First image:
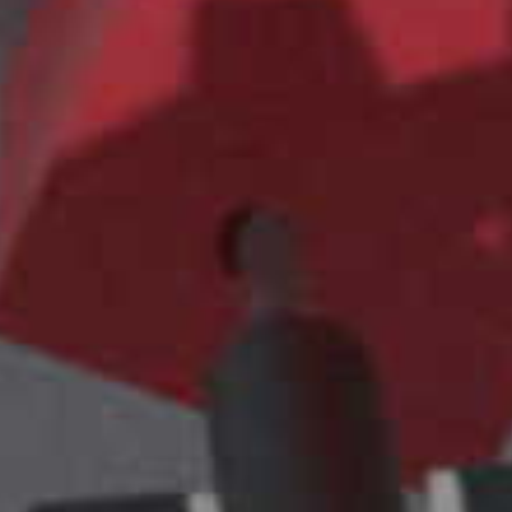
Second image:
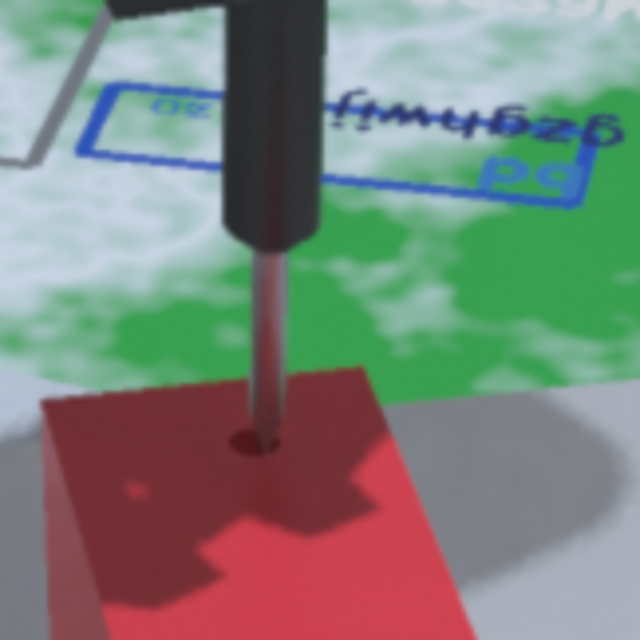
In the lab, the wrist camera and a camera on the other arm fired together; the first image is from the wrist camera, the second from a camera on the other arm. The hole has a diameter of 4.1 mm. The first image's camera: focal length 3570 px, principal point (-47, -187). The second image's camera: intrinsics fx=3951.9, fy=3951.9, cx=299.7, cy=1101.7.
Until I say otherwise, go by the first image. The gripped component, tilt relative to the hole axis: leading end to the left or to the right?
left
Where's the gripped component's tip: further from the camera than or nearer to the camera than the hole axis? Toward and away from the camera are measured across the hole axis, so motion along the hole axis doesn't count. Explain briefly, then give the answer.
The first image: leading end at (262, 208), hole at (256, 245)
The second image: leading end at (266, 453), hole at (254, 442)
Let g be the gap along the axis, d the offset away from the first image's camera, and s the offset to the right in the first image
s ≈ 0.4 mm
In the first image it looks -1.8 mm out along the axis: 0.44 g + 0.9 d = -1.8
In the second image it looks -0.9 mm out along the axis: 0.84 g + 0.43 d - 0.33 s = -0.9
Solving: g = 0.1 mm, d = -2.1 mm
=> nearer
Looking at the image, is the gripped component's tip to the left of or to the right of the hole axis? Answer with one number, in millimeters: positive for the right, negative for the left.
0.4
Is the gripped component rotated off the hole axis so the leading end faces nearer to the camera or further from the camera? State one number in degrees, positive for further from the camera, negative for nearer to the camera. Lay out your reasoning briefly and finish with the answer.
If it were straight, the gripped component would be seen about 26° from end-on
It's seen about 22° from end-on
Its tail end leans 26 - 22 = 4° nearer to the camera, so its leading end points further from the camera
=> 4
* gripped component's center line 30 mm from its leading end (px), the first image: (306, 481)
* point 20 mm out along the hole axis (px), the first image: (269, 447)
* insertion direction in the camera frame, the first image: [0.05, -0.33, 0.94]
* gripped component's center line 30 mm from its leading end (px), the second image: (273, 123)
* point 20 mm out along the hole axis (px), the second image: (255, 217)
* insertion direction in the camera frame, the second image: [-0.01, 0.74, 0.67]
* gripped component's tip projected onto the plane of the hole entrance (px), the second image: (266, 455)
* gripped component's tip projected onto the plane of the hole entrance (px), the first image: (262, 206)
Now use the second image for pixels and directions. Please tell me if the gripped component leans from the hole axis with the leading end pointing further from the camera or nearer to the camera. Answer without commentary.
further
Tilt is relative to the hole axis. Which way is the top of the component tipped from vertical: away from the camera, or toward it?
toward
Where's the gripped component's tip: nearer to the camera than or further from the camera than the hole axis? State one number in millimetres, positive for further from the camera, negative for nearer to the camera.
-1.9
